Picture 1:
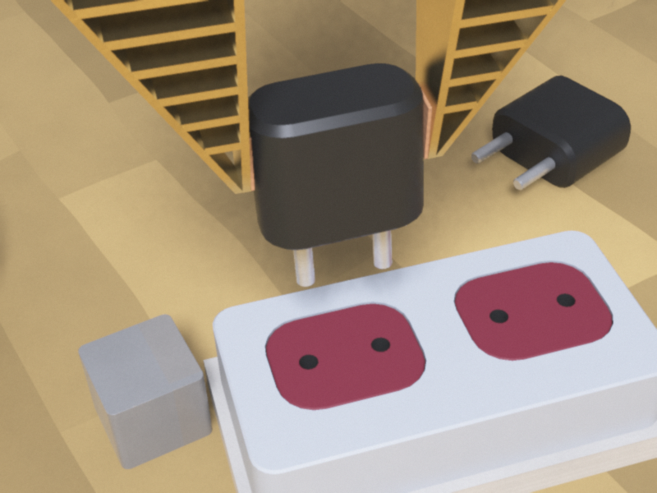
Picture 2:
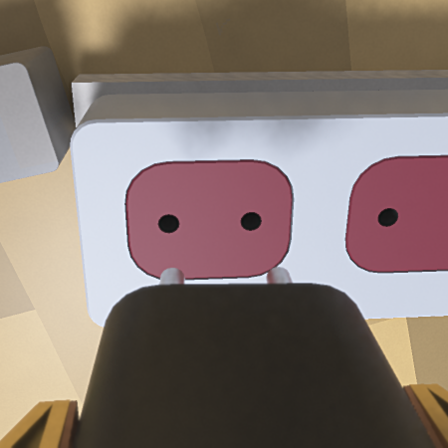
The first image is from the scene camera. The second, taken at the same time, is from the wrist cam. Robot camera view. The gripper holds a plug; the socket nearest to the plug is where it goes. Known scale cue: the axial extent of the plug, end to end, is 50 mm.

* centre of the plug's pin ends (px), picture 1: (344,273)
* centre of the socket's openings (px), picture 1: (344,353)
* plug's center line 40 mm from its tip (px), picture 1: (334,132)
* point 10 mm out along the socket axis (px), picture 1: (344,326)
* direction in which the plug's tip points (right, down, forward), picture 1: [0.06, 0.76, 0.64]
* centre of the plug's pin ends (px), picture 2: (225,276)
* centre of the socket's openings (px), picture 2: (210,222)
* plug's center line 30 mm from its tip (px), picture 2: (242,405)
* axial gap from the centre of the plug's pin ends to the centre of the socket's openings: 25.5 mm
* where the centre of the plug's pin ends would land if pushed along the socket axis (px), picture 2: (215,211)
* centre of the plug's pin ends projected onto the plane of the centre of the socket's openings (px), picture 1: (346,344)
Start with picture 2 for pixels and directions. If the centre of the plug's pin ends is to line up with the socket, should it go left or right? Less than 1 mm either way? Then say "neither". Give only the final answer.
left
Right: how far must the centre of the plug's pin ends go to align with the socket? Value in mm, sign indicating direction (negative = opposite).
-1.6
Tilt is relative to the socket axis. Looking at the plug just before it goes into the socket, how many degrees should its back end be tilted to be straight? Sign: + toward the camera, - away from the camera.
-4°
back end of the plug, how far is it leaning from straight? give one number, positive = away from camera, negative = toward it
-4°
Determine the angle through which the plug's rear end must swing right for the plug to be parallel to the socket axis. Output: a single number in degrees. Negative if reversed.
1
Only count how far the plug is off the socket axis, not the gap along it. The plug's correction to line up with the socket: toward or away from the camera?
Away
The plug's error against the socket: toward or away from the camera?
Toward
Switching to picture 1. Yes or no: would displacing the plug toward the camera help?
Yes
